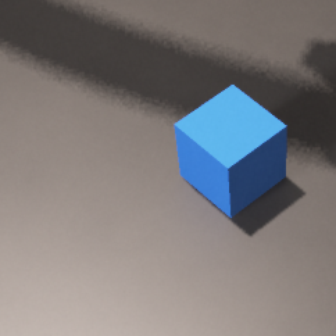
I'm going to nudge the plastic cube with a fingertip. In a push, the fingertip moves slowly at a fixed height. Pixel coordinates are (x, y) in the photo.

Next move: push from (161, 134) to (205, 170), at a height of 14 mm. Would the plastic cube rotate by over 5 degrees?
Yes.
